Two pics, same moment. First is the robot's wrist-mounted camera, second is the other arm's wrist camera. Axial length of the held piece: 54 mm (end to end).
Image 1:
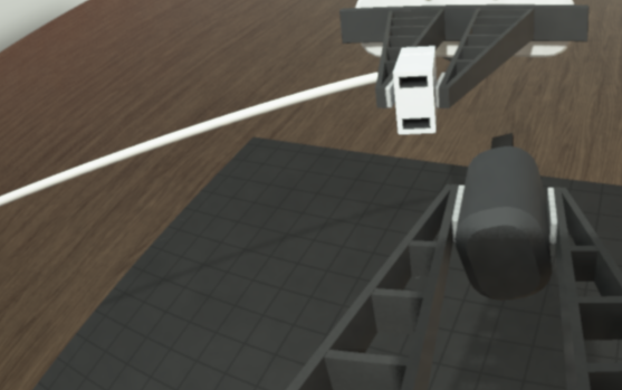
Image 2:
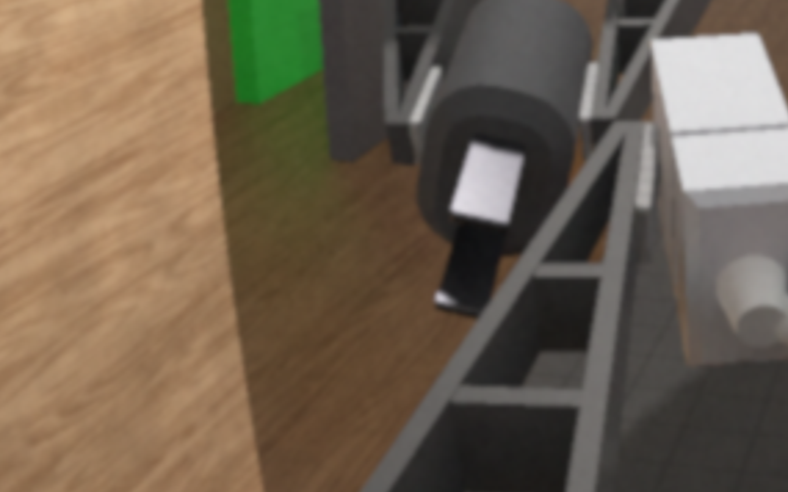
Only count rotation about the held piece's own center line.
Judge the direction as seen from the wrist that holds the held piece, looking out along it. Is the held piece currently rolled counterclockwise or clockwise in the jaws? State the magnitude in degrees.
16.2° counterclockwise

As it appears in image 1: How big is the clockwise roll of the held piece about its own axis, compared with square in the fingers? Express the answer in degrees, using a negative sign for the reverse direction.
-16.2
